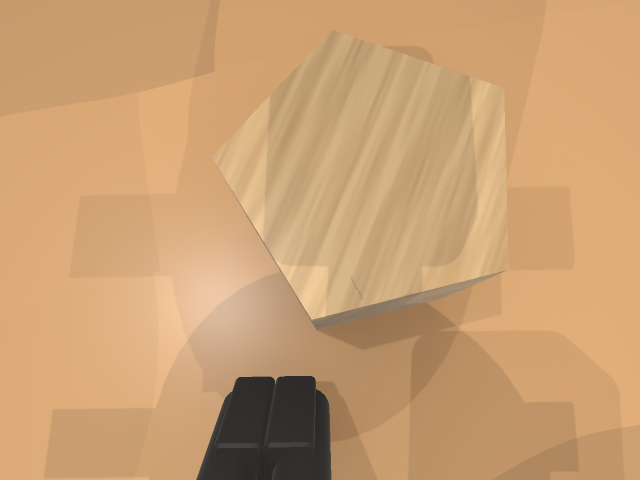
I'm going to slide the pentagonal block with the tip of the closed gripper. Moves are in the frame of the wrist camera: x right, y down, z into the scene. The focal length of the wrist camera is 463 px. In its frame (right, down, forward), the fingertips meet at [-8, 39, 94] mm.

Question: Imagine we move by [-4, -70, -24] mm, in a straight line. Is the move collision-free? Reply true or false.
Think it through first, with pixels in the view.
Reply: Path of the gripper's tip: [278, 431] to [236, 39]
Height above the table: 9 mm to 49 mm
After 13 mm, a finger hits the pentagonal block at [310, 317].
Answer: false
